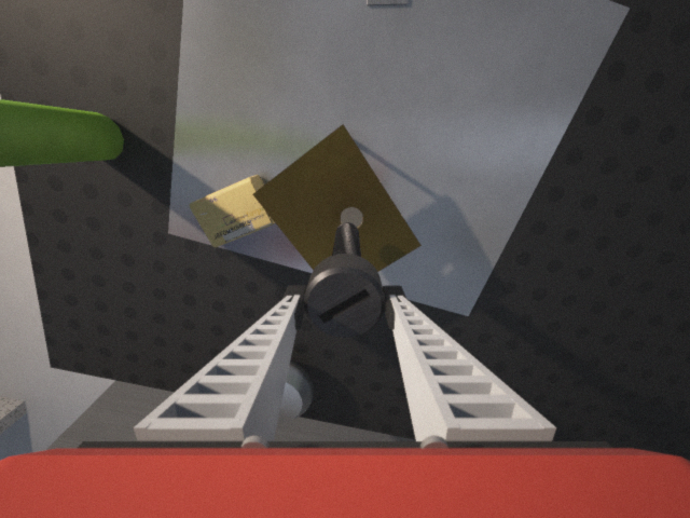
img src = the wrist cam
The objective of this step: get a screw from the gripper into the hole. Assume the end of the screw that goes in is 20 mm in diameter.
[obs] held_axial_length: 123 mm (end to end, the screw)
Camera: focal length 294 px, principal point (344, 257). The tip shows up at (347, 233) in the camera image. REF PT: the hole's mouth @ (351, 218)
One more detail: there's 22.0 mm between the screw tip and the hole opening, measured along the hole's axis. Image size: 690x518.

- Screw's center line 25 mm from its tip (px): (347, 242)
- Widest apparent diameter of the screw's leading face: 21 px
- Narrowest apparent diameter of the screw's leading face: 20 px
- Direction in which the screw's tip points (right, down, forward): [0.02, -0.35, 0.94]
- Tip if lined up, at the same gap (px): (351, 225)
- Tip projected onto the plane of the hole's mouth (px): (348, 226)
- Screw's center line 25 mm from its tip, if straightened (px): (346, 242)

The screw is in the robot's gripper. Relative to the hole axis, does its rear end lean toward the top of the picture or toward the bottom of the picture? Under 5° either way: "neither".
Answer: neither

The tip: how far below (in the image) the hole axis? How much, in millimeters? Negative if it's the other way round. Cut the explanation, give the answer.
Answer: 7.1

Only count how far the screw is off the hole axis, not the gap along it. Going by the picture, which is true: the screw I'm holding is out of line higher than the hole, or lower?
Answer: lower
